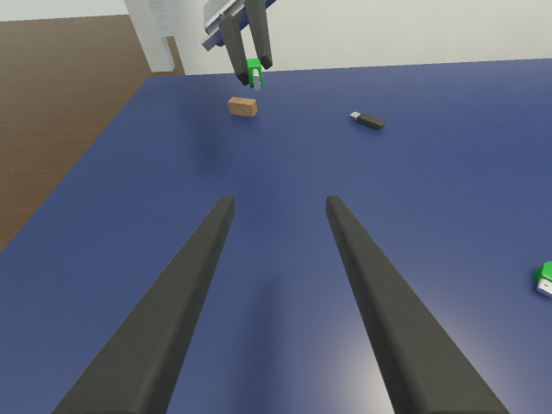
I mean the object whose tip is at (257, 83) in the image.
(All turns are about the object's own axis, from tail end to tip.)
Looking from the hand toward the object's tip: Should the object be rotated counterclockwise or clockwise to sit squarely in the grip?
Clockwise

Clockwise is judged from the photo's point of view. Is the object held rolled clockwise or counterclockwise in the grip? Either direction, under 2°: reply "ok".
Clockwise

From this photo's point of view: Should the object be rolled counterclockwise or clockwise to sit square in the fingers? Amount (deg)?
Counterclockwise, 31°

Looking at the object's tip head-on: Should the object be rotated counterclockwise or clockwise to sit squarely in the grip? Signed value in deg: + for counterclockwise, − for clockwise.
31
